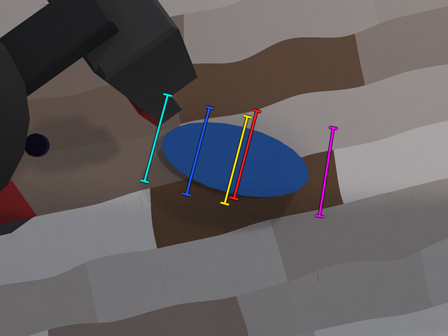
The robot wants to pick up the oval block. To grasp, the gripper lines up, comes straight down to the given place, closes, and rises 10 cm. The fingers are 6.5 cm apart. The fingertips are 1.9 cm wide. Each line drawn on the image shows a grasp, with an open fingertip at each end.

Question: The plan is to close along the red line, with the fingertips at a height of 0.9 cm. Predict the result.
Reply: It's held firmly, and lifts cleanly.
